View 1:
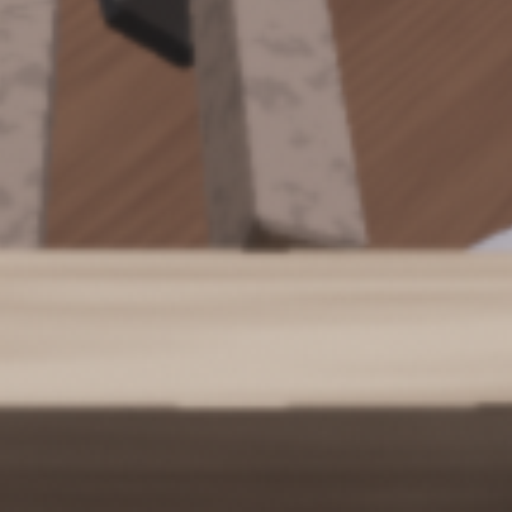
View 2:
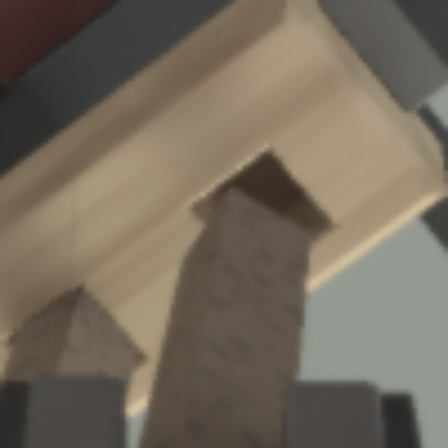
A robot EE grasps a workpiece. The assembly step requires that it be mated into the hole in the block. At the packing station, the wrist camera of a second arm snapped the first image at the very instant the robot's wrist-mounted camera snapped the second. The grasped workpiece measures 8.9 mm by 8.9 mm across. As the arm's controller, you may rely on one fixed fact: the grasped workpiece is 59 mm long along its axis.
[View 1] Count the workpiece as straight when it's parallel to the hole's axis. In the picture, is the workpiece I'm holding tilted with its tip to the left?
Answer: No
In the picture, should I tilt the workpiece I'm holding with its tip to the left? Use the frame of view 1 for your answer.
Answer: Yes
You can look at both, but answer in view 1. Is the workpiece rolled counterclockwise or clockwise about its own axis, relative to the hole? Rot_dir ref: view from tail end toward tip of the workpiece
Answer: counterclockwise
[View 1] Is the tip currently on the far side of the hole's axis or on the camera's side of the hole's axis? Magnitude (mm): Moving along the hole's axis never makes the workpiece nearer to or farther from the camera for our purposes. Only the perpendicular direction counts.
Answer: 0.6 mm to the far side
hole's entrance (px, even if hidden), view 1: (306, 339)
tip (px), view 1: (290, 277)
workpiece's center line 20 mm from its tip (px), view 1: (270, 111)
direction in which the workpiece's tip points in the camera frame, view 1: [0.03, 0.52, -0.86]
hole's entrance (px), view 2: (260, 217)
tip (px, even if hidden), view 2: (247, 244)
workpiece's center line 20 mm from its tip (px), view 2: (231, 337)
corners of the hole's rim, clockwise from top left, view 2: (187, 208), (268, 149), (333, 225), (252, 283)
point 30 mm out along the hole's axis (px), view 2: (248, 348)
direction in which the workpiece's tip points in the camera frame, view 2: [0.06, -0.22, 0.97]
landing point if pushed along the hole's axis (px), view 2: (250, 216)
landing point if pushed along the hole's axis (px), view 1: (295, 346)
